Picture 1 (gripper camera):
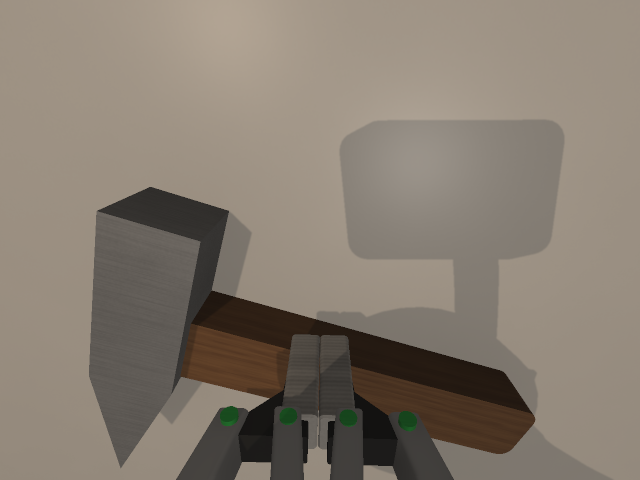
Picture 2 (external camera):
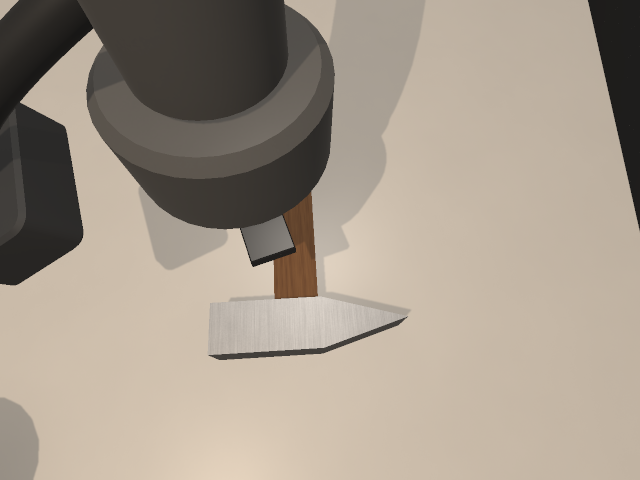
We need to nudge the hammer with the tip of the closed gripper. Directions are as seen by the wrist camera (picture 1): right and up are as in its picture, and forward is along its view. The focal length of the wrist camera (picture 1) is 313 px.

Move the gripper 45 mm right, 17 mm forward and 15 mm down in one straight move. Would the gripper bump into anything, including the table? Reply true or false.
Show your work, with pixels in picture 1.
Path of the gripper's tip: (319, 348) to (428, 369)
Height above the table: 26 mm to 15 mm
After 16 mm, a finger hits the hammer at (360, 368).
Answer: true
